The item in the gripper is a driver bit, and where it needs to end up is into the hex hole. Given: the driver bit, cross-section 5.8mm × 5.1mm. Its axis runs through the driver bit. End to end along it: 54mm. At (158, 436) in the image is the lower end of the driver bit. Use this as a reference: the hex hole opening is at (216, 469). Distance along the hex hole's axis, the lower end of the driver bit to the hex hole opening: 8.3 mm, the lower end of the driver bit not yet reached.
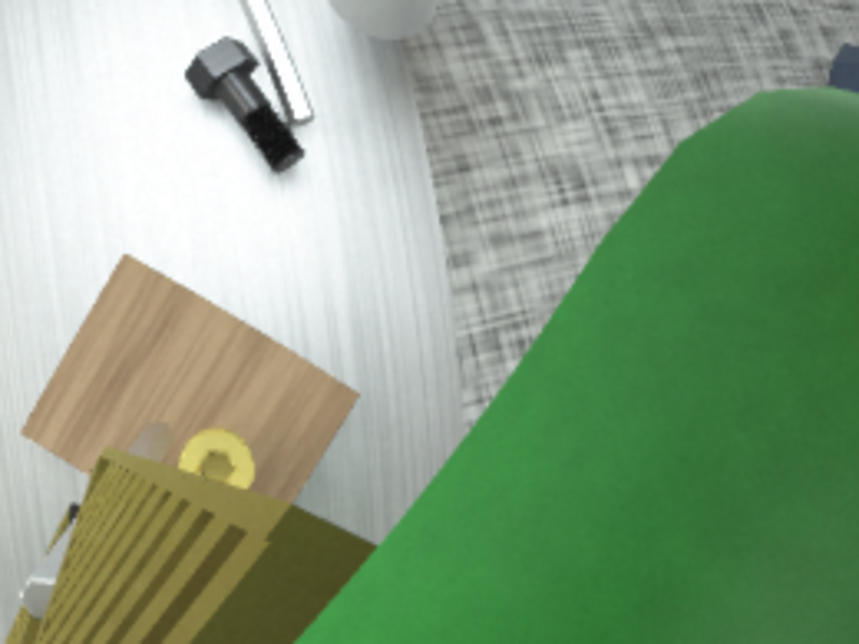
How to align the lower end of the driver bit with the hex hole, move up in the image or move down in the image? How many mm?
Down, 6 mm
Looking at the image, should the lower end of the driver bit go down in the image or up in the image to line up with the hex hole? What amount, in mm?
Down, 6 mm
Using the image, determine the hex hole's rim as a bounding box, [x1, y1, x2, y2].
[199, 453, 233, 485]
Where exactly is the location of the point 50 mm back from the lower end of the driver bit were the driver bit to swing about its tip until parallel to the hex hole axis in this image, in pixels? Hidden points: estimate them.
(117, 479)
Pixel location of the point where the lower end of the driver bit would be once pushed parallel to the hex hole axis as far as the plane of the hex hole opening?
(162, 432)
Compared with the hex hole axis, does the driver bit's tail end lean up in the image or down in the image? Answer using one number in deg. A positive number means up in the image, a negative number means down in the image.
-13
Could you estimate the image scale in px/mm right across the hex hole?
5.6
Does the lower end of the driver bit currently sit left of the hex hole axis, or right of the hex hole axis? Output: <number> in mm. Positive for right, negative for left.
-10
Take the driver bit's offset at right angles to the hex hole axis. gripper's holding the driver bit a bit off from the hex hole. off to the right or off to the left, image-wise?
to the left
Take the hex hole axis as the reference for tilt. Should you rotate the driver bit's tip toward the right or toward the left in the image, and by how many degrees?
Toward the left, 8°
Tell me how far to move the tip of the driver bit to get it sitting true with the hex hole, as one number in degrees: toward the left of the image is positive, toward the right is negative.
8°
